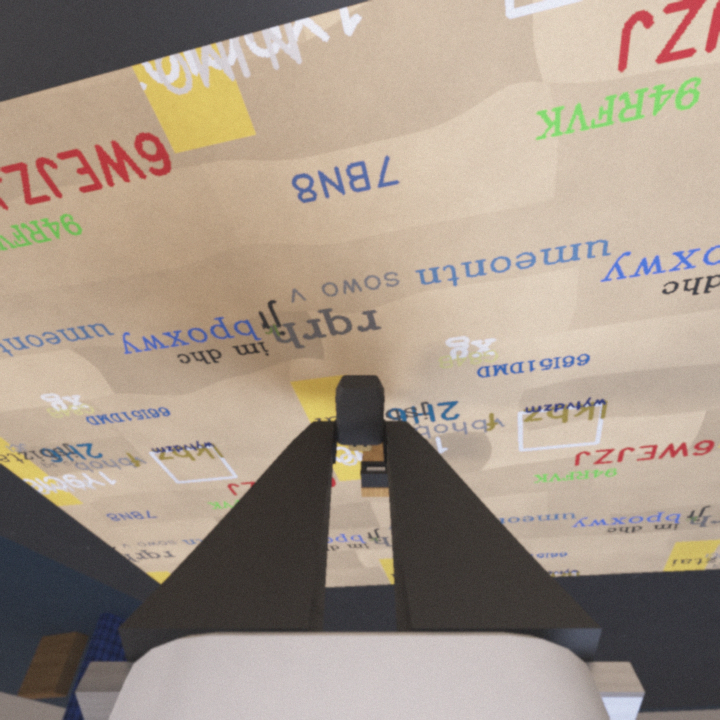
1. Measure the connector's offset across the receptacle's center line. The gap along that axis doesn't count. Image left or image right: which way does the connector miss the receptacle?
Image left
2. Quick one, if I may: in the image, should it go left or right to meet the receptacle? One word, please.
right
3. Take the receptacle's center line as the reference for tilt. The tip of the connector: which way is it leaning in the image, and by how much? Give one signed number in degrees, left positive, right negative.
4°
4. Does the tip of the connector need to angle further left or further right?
Further right
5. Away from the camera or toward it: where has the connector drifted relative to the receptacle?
Away from it
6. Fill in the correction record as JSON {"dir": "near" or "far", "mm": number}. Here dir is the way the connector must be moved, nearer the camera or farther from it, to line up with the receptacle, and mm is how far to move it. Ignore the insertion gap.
{"dir": "near", "mm": 1}
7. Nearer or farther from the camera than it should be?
farther
